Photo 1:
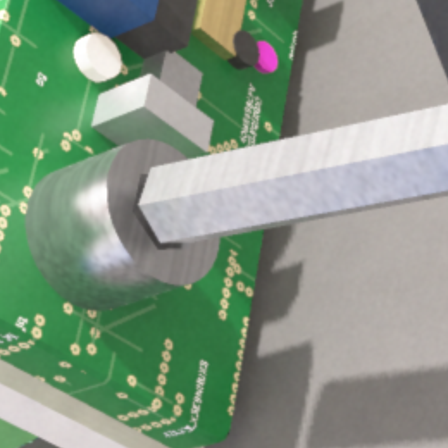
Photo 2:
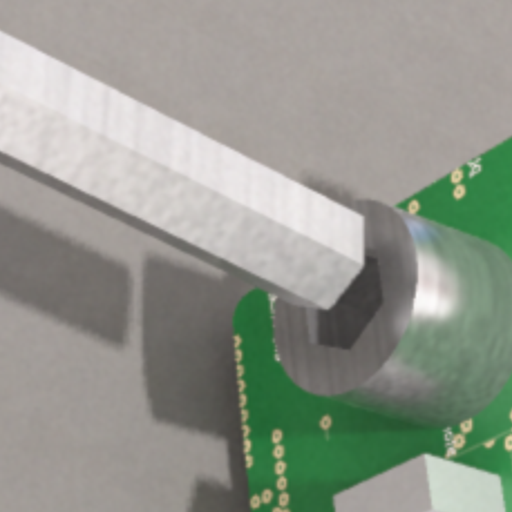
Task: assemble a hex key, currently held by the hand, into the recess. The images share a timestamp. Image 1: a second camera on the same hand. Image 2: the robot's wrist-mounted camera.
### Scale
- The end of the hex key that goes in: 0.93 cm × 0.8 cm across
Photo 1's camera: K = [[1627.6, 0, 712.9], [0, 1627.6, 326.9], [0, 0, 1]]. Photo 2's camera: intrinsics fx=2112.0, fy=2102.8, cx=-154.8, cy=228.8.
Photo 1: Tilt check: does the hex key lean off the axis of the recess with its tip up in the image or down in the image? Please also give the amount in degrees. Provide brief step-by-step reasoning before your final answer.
Tip at (168, 205)
30 mm back along its center line: (384, 163)
If it were straight, that would be at (390, 127)
The difference has a component of 32.1 px down in the image
At about 10.18 px/mm, that's 32.1 / 10.18 = 3.2 mm
Its tail end leans asin(3.2 / 30) = 6° that way, so its tip points up in the image
Answer: Up, 6°

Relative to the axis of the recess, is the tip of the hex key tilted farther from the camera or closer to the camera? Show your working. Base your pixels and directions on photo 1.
Tip at (168, 205)
30 mm back along its center line: (384, 163)
If it were straight, that would be at (390, 127)
The difference has a component of 15.8 px closer to the camera
At about 5.57 px/mm, that's 15.8 / 5.57 = 2.8 mm
Its tail end leans asin(2.8 / 30) = 5° that way, so its tip points farther from the camera
Answer: Farther

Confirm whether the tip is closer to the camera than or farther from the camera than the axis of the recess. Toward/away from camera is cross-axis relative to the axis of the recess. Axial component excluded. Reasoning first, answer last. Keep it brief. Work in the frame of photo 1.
Photo 1: tip at (168, 205), recess at (165, 211)
Photo 2: tip at (333, 263), recess at (342, 296)
Let g be the gap along the axis, d the offset away from photo 1's camera, and s the offset downward in photo 1
s ≈ -0.5 mm
In photo 1 it looks 0.6 mm out along the axis: 0.75 g + 0.66 d = 0.6
In photo 2 it looks -2.3 mm across the axis (down is positive): 0.99 d - 0.15 s = -2.3
Solving: g = 2.9 mm, d = -2.4 mm
Answer: Closer
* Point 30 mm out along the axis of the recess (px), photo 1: (382, 135)
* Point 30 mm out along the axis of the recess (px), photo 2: (46, 196)
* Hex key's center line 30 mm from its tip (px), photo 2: (31, 114)
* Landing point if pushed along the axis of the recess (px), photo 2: (358, 272)
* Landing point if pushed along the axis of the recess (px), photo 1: (149, 212)

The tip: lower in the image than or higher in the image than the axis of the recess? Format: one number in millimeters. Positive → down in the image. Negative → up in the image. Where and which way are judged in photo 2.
-2.3

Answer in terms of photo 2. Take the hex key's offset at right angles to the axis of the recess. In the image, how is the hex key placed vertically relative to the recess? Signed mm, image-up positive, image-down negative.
+2.3 mm
